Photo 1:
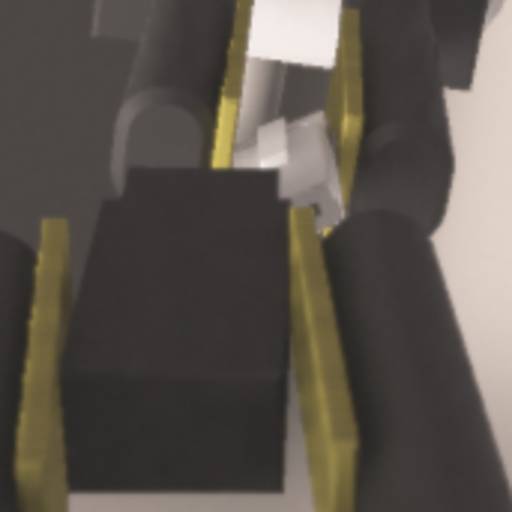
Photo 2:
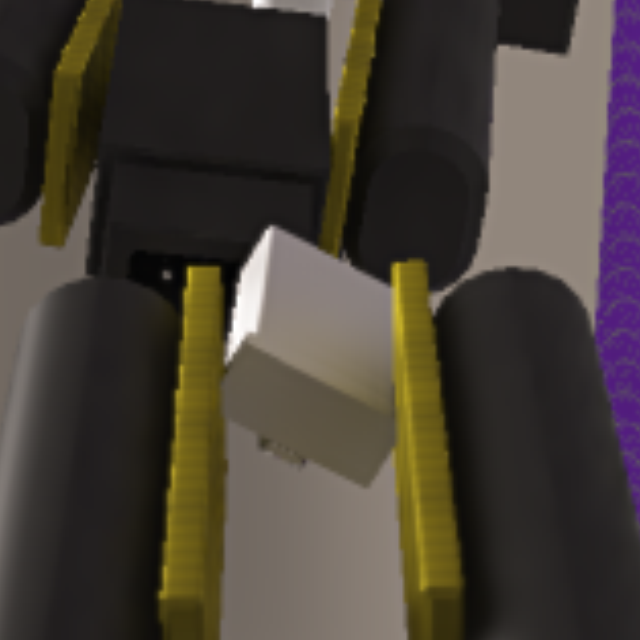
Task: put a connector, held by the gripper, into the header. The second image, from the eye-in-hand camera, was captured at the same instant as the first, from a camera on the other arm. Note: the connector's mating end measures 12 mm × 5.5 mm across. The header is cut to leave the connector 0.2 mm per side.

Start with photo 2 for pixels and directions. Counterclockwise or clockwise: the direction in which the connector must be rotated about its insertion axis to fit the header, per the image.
counterclockwise
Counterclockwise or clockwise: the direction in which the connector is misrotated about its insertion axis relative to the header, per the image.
clockwise
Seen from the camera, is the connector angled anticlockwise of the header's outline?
No
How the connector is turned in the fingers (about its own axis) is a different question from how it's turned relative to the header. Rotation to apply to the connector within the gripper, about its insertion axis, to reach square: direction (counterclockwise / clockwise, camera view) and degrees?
counterclockwise, 30°
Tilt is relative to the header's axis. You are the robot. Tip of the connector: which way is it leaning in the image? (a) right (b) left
a
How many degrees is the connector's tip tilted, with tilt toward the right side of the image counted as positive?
3°
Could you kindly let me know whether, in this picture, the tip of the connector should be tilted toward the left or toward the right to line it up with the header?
The tip should be tilted toward the left.
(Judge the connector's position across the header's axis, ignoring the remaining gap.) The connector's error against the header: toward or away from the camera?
Toward
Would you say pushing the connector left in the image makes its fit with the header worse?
No
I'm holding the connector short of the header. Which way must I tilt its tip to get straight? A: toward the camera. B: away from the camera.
A
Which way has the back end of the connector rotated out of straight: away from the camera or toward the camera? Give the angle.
Toward the camera, 7°
